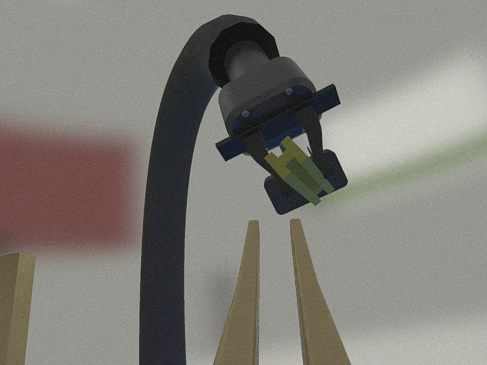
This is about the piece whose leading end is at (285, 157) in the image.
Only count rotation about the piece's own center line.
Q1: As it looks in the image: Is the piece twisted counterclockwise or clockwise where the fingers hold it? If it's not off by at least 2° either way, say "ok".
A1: Counterclockwise

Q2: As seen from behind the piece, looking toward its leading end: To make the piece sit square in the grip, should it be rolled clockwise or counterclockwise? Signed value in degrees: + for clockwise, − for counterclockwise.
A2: -15

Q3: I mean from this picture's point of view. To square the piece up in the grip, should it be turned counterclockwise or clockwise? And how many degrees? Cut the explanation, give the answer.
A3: 15° clockwise

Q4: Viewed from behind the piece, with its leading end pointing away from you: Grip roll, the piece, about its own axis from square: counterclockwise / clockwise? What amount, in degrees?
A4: 15° clockwise
